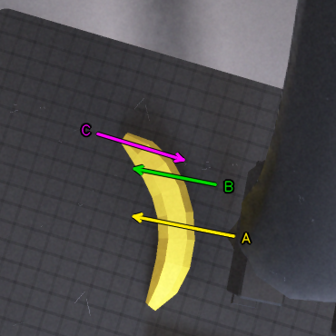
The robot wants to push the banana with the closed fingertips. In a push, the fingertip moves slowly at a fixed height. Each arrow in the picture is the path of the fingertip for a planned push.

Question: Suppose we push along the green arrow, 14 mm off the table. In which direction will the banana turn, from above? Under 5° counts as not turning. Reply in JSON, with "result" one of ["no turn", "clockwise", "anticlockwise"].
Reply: {"result": "anticlockwise"}

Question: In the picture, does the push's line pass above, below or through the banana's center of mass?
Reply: Above it

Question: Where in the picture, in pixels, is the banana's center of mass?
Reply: (166, 216)

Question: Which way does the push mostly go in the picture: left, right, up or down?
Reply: left

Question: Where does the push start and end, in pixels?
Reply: From (215, 184) to (134, 168)
